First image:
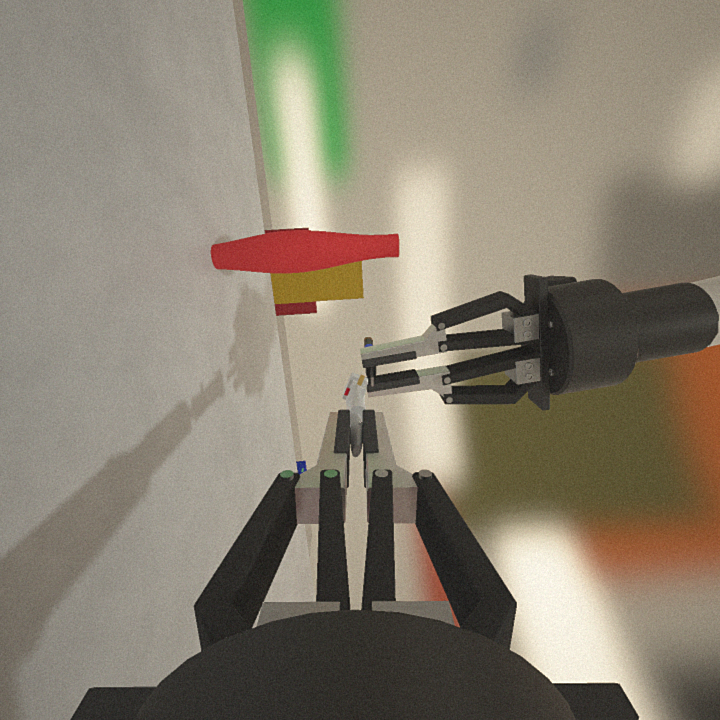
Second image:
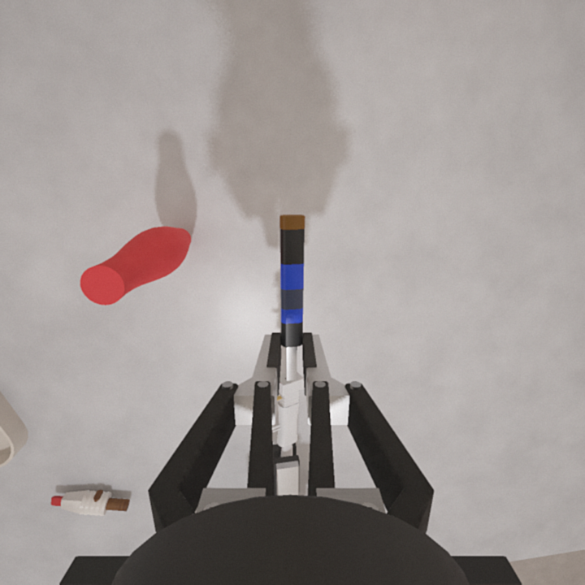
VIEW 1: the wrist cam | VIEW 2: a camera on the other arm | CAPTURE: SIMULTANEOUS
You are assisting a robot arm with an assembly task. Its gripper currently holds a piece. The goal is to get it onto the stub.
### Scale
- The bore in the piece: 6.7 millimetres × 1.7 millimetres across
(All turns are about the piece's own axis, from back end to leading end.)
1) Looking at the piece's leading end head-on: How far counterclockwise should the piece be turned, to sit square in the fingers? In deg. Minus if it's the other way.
-22
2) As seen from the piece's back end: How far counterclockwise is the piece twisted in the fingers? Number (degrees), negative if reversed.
-22
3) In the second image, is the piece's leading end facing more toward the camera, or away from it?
Toward
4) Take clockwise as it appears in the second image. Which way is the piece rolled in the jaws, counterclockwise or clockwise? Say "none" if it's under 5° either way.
Counterclockwise
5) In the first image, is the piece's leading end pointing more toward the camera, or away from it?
Away
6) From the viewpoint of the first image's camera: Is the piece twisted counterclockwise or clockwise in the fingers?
Clockwise
